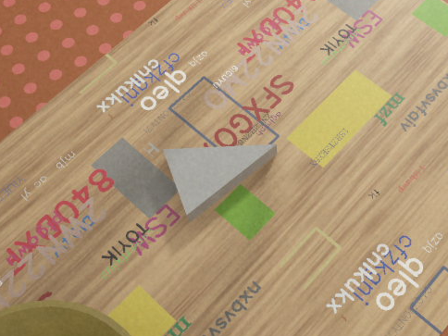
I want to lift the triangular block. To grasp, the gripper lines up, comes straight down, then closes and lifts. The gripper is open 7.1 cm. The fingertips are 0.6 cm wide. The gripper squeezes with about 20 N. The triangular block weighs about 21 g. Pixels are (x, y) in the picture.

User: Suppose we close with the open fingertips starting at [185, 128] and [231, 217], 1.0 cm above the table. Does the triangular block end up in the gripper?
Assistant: Yes.
